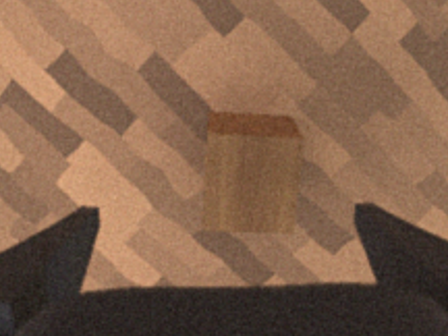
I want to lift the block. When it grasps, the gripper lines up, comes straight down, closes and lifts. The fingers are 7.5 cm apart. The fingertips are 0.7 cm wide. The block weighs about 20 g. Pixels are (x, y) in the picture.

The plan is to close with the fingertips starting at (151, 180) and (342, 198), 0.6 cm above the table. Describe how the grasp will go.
It's held firmly, and lifts cleanly.
